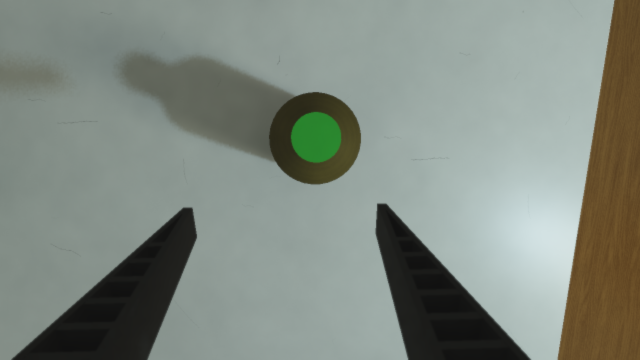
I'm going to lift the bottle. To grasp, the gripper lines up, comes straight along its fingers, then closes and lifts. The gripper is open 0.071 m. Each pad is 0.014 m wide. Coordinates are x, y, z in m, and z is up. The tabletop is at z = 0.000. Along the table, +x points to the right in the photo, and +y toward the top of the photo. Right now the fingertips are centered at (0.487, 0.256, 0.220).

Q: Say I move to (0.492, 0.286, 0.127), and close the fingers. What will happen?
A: It's held firmly, and lifts cleanly.

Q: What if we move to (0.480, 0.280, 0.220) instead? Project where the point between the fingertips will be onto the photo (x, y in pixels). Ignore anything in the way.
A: (266, 159)

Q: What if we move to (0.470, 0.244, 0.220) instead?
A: (242, 252)

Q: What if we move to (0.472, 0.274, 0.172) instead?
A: (261, 169)

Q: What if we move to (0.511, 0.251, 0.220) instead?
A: (347, 234)

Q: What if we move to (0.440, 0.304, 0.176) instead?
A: (194, 106)

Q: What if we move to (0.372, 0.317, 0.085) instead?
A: (133, 100)

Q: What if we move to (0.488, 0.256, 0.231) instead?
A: (286, 225)
